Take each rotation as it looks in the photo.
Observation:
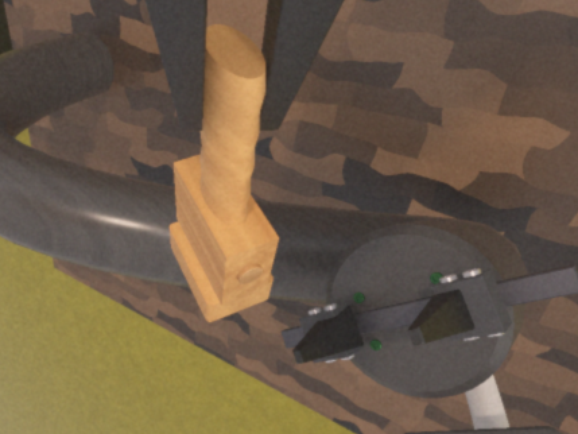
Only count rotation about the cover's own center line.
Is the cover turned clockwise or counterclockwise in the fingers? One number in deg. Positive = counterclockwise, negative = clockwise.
22
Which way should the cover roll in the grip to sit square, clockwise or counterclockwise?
Clockwise
